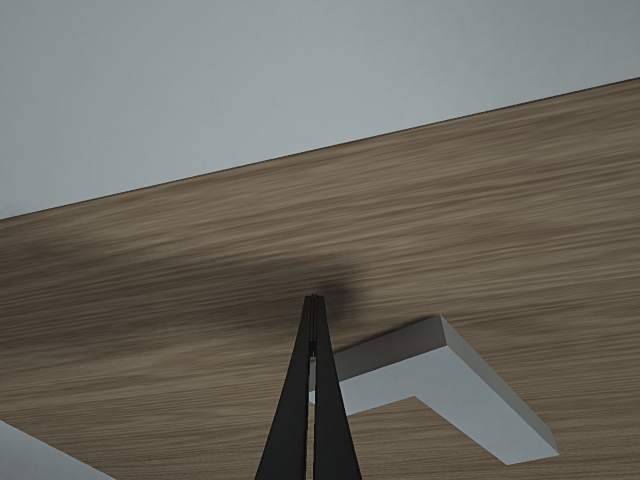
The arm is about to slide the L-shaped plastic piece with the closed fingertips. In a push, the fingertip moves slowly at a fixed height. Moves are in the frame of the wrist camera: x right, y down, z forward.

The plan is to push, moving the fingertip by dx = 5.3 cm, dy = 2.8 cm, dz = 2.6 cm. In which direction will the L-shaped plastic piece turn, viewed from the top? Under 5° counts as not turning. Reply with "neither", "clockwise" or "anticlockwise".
clockwise
